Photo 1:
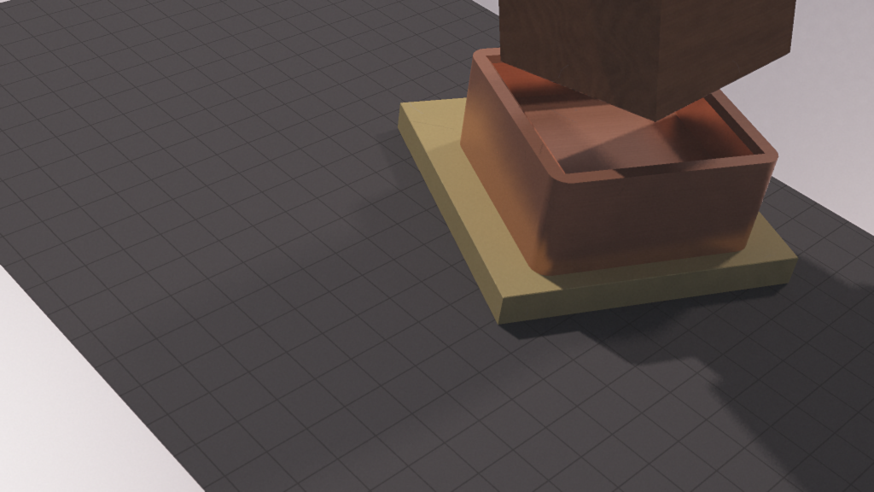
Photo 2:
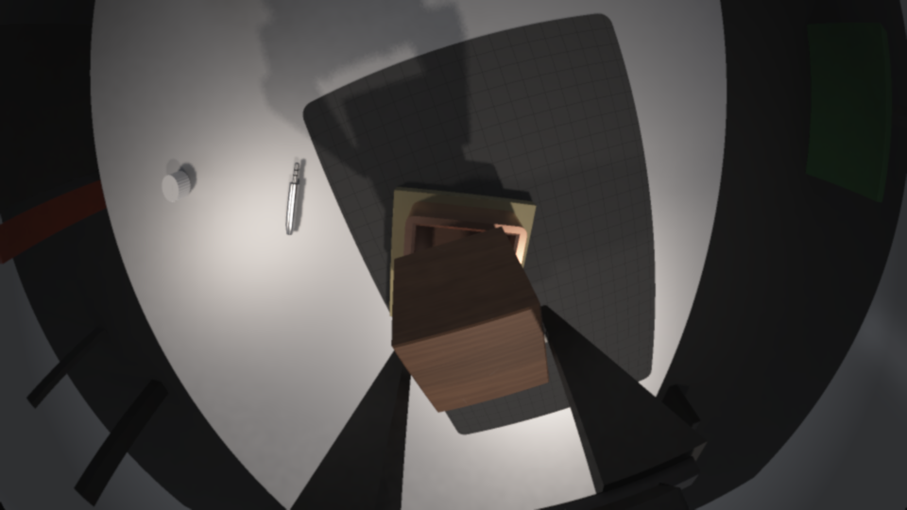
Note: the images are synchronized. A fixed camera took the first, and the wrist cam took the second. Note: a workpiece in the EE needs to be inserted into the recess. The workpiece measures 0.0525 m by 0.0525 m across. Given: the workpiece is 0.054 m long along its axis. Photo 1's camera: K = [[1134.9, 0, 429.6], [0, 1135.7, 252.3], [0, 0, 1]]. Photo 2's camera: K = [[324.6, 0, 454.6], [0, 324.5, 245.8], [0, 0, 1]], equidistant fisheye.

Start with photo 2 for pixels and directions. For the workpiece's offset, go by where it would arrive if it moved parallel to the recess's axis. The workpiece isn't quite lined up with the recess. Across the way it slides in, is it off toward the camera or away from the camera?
toward

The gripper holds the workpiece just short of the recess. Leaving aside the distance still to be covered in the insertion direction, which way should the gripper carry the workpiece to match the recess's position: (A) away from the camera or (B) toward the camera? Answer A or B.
A

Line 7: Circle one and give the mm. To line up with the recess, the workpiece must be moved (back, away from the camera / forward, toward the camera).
Back, away from the camera, 5.0 mm

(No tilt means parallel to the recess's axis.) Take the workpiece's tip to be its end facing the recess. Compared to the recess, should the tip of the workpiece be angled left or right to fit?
Right.

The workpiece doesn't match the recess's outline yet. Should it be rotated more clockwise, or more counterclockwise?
It should be rotated more clockwise.

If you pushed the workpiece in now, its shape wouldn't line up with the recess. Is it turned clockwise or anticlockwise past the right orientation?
It's turned anticlockwise past it.

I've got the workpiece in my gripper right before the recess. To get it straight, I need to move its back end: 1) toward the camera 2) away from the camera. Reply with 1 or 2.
1

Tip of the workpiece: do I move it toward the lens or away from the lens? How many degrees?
Away from the lens, 10°
